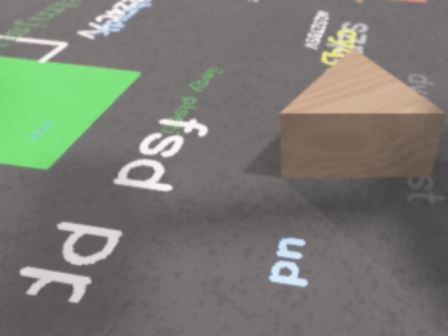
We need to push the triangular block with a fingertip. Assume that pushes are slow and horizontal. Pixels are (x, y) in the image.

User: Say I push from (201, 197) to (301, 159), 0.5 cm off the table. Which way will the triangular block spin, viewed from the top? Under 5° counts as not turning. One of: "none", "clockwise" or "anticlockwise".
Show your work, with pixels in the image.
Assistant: In the image, it goes mostly right.
The center of mass is at (356, 120). Projected to the push's height, it's at (354, 140).
The push's line passes through the center of mass.
Pushing right, through the center of mass, slides it with almost no turn.
Answer: none
